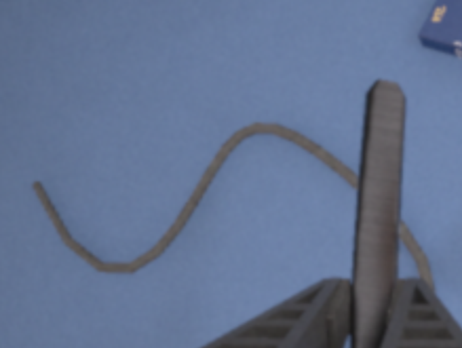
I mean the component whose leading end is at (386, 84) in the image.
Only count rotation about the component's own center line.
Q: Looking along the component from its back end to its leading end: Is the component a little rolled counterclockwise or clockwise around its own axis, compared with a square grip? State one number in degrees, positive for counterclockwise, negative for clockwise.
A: -21
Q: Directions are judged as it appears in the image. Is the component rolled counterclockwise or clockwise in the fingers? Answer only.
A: clockwise
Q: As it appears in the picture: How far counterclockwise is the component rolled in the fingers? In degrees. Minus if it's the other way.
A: -21
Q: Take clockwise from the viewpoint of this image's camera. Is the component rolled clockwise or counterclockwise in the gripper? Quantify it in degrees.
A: clockwise, 21 deg
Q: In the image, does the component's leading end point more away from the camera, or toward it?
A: away
